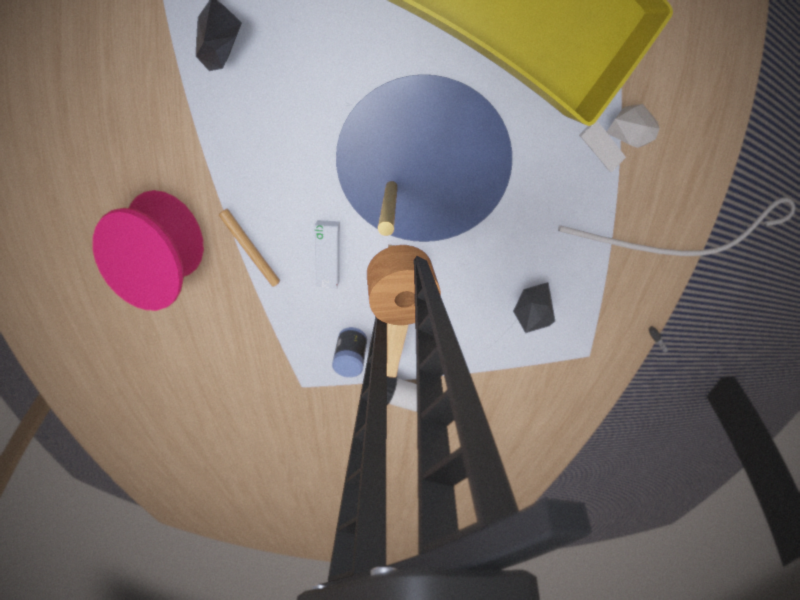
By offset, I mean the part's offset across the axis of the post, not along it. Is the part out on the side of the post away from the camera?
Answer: Yes

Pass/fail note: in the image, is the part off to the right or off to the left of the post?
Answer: Off to the right

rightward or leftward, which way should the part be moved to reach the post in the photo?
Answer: leftward

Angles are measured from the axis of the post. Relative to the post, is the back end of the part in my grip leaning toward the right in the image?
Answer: Yes

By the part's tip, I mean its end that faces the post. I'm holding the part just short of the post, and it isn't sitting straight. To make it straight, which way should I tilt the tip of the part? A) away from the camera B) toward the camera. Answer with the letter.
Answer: A
